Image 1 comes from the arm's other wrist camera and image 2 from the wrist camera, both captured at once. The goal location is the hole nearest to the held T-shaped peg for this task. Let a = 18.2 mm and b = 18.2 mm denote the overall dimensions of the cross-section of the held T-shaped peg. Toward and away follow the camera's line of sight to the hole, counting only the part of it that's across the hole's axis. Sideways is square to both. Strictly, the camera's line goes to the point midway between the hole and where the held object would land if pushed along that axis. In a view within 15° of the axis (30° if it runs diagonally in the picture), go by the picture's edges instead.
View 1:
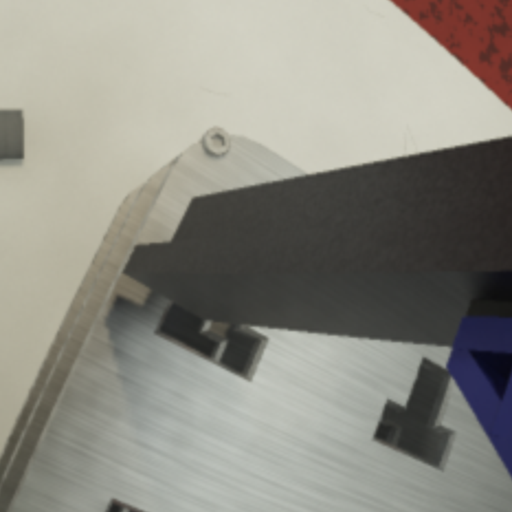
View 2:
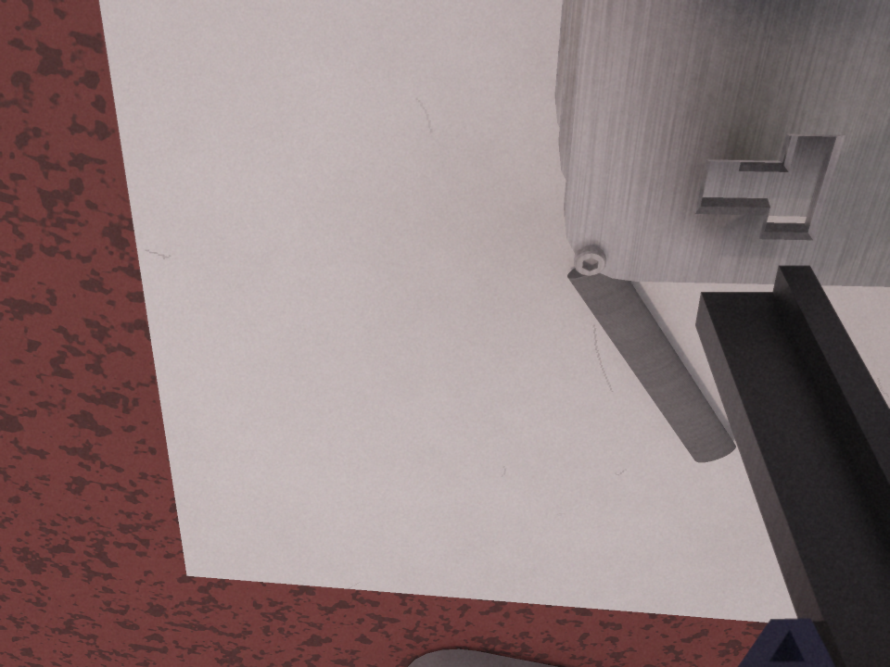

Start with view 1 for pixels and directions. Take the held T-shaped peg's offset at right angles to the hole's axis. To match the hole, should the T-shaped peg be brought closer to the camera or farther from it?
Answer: Farther
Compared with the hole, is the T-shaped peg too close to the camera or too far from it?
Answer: Too close
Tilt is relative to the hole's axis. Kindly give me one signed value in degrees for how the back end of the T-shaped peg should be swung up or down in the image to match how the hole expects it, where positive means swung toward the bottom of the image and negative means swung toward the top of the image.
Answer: -7°
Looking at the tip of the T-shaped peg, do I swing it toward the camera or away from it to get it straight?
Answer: Away
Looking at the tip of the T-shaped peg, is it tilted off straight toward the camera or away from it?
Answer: Toward
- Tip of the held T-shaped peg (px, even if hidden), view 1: (184, 251)
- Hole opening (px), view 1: (226, 307)
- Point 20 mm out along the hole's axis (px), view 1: (269, 301)
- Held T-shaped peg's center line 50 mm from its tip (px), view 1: (364, 241)
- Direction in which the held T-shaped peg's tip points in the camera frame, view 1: [-0.54, 0.06, 0.84]
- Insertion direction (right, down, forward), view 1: [-0.45, 0.16, 0.88]
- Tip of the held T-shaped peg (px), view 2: (747, 305)
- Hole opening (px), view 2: (764, 188)
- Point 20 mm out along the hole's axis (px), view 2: (787, 259)
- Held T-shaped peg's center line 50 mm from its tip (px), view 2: (833, 504)
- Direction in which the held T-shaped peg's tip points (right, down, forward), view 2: [0.00, -0.58, 0.82]
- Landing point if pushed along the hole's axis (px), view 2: (734, 258)
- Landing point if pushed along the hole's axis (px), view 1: (161, 260)
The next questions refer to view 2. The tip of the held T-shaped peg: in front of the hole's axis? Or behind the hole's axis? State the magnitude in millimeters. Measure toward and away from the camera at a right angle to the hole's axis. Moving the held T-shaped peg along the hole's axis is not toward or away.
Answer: Behind, 13.9 mm
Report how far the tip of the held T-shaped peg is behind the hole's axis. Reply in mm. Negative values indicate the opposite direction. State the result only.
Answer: 13.9
